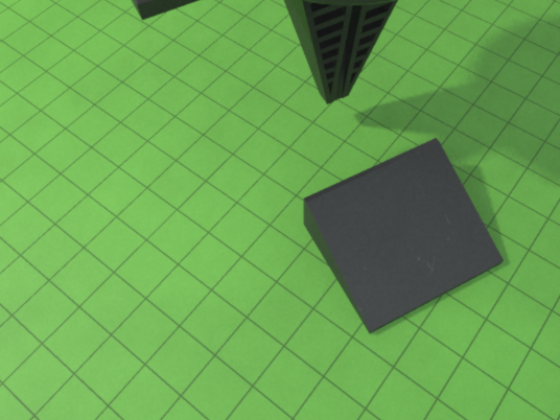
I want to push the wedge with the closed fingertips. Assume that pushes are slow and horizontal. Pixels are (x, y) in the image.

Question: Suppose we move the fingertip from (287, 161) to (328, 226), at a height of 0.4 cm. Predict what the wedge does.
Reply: It slides, and turns counterclockwise by about 15° (seen from above).

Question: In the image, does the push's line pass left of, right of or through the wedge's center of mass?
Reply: Left of it

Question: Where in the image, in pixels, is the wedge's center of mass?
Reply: (394, 222)

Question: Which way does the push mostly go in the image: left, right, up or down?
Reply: down
